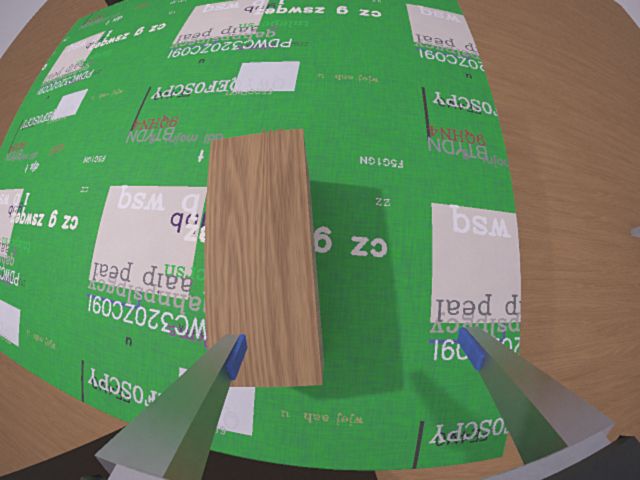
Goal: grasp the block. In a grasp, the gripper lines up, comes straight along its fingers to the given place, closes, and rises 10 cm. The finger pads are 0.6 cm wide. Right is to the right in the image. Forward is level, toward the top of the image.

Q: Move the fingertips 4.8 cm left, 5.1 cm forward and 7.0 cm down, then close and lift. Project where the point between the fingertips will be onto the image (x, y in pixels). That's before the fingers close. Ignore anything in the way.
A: (267, 247)

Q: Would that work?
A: Yes
